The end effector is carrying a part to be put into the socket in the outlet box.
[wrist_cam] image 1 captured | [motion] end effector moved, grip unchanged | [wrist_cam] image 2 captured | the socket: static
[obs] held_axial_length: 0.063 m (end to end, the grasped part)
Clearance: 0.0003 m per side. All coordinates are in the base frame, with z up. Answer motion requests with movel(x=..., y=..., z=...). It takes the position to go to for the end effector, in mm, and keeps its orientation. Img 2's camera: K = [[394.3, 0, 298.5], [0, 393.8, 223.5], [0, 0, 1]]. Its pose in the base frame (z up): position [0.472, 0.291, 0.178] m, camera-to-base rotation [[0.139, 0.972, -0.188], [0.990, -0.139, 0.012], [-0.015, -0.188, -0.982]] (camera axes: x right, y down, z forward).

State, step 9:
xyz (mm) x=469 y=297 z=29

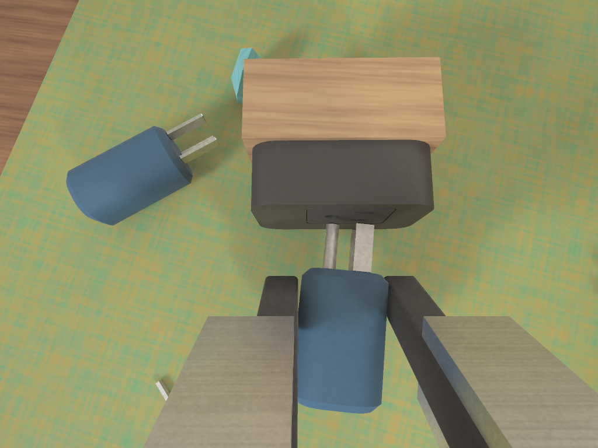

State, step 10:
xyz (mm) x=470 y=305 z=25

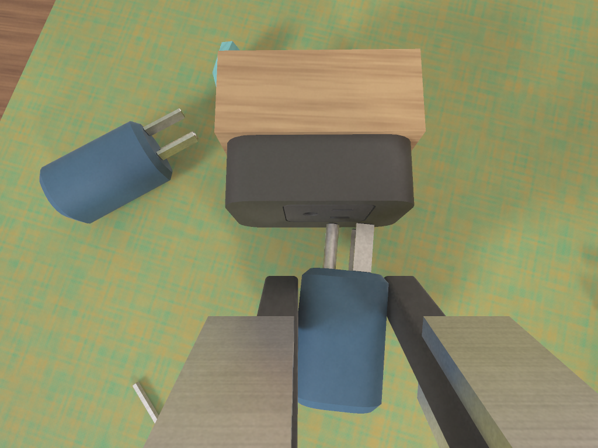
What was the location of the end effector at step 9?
x=469 y=297 z=29

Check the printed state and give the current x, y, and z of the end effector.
x=470 y=305 z=25
